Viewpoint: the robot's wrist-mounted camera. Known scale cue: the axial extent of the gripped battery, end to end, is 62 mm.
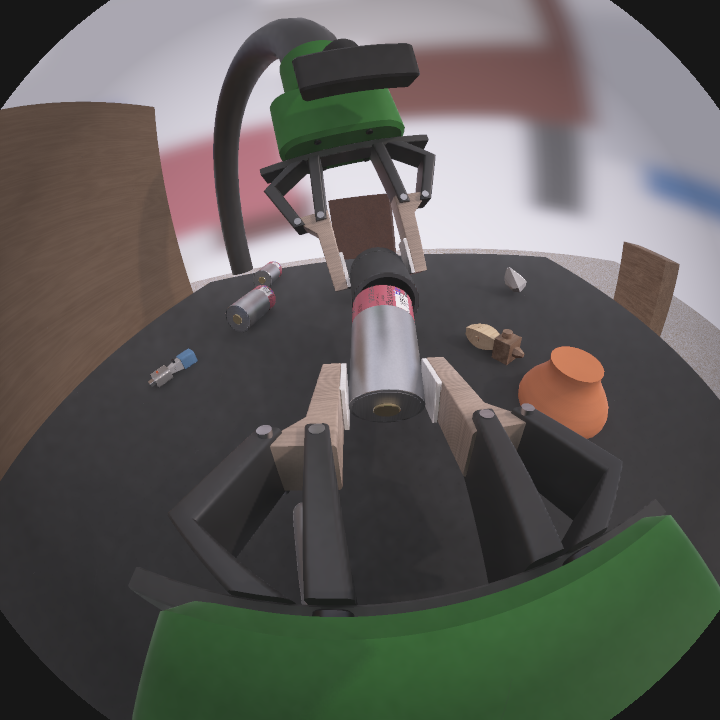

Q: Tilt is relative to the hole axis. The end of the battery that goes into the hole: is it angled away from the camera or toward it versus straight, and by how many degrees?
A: Toward the camera, 13°
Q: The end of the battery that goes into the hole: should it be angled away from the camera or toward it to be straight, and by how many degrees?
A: Away from the camera, 13°
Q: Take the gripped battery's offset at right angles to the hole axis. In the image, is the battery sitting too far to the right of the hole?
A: No
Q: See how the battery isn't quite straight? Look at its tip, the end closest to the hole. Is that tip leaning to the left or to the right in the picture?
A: Right
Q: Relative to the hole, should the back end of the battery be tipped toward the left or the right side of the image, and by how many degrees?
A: Toward the right side, 7 degrees
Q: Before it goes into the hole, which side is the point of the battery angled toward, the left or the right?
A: It's angled toward the right.
